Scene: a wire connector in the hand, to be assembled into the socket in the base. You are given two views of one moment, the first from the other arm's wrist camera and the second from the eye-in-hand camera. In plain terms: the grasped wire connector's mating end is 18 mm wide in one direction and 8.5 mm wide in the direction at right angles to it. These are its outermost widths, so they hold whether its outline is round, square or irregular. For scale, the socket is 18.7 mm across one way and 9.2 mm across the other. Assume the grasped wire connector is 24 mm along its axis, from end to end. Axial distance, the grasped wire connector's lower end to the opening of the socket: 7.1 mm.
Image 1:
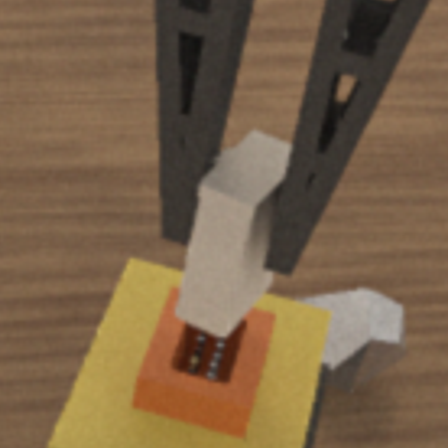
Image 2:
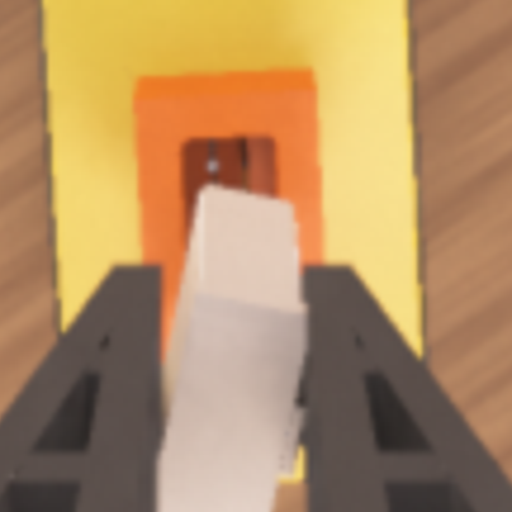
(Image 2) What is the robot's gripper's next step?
Swing the wire connector's rear end 3 degrees away from the viewer, pivoting on its leading end. Turn it 15 degrees anticlockwise, as seen from its rear end. Move the wire connector 0.6 mm to the right and 1.9 mm toward the viewer. Then guide it straight in.
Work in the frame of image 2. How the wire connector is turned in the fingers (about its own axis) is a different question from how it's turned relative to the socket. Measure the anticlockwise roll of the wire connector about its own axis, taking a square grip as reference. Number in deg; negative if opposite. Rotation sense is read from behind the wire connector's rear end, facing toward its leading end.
-12
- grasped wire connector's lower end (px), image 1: (223, 300)
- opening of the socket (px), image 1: (209, 343)
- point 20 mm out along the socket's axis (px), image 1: (232, 233)
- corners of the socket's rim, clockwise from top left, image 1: (191, 304), (248, 320), (228, 385), (168, 369)
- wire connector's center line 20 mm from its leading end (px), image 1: (248, 191)
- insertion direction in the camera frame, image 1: [-0.10, 0.89, 0.45]
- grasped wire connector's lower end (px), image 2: (228, 290)
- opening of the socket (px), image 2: (232, 234)
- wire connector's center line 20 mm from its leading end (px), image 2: (227, 401)
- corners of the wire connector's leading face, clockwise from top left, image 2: (202, 182), (295, 202), (253, 399), (160, 379)
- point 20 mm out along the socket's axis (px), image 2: (237, 344)
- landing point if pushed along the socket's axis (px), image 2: (226, 254)
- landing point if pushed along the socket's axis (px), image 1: (215, 338)
